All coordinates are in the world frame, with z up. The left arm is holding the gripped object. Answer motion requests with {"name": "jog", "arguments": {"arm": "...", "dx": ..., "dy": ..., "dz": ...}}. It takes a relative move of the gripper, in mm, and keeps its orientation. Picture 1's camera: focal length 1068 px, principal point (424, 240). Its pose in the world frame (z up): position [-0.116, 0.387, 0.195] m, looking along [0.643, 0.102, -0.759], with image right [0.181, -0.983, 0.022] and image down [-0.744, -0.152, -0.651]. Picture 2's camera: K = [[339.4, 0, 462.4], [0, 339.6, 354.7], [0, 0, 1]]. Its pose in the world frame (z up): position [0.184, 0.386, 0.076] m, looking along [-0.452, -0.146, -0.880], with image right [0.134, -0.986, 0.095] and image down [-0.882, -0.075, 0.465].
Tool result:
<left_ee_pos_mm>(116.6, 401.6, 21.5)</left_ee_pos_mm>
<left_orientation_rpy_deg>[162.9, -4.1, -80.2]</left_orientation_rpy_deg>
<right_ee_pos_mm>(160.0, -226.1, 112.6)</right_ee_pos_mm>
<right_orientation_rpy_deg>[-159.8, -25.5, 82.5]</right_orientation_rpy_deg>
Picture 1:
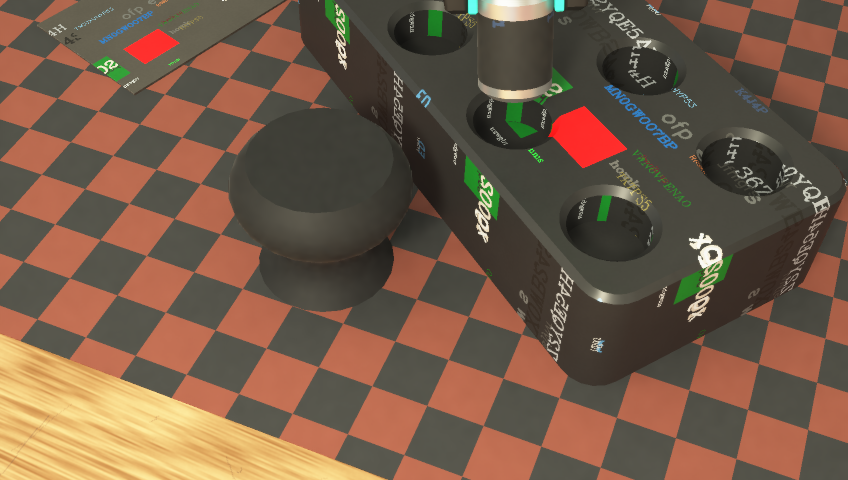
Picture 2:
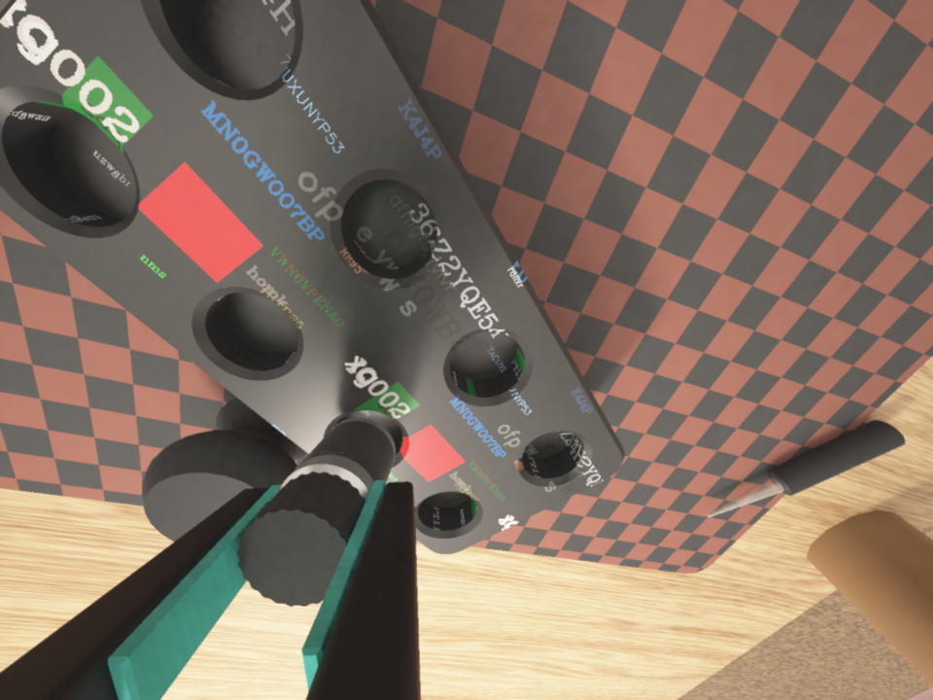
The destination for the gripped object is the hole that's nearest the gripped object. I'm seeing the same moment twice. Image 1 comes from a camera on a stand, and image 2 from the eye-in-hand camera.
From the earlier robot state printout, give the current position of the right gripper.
(160.0, -226.1, 112.6)
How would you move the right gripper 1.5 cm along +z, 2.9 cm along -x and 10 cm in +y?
{"name": "jog", "arguments": {"arm": "right", "dx": -29.0, "dy": 100.0, "dz": 15.0}}
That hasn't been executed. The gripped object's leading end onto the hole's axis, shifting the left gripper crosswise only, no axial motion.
{"name": "jog", "arguments": {"arm": "left", "dx": -3.8, "dy": -0.6, "dz": 0.0}}
